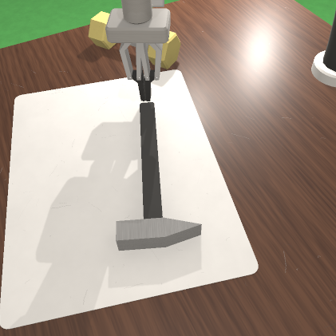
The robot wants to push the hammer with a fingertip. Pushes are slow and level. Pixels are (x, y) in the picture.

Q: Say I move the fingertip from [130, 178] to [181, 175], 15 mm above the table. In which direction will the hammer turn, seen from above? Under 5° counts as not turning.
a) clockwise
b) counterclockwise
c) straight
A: a
